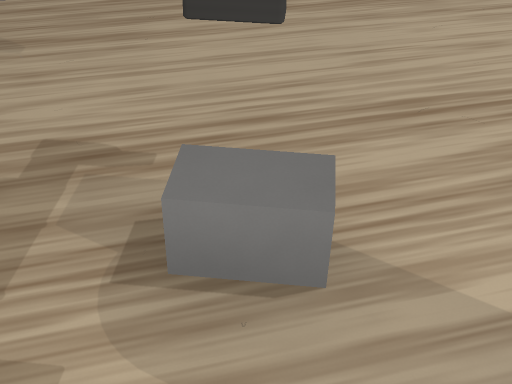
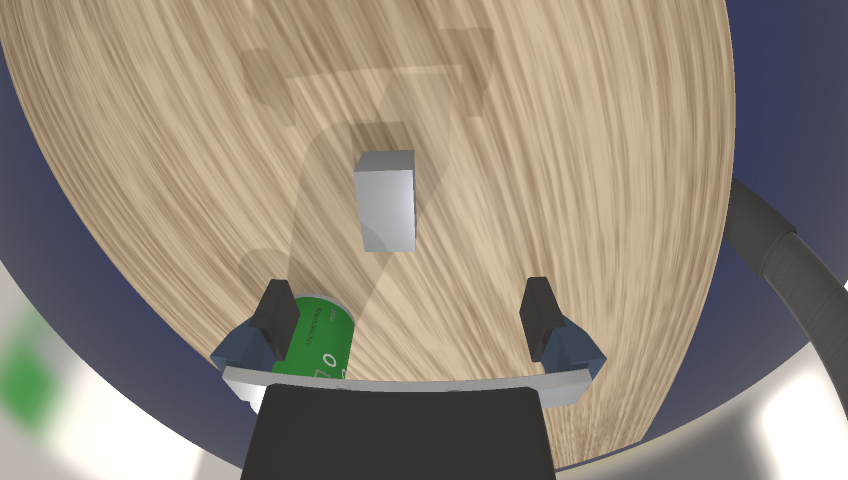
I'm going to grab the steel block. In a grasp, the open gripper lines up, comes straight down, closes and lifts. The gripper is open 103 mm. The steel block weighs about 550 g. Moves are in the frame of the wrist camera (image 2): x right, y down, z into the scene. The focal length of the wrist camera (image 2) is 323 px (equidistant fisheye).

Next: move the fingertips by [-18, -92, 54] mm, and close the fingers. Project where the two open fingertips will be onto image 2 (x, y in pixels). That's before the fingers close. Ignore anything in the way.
[304, 138] and [466, 131]

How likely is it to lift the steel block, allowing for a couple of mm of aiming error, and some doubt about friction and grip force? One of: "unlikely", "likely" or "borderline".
unlikely

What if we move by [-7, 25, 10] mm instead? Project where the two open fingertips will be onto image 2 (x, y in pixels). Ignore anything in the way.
[293, 342] and [501, 343]

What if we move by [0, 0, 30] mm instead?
[315, 288] and [506, 286]

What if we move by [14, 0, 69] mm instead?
[354, 280] and [511, 277]

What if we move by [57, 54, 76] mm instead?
[421, 355] and [562, 346]
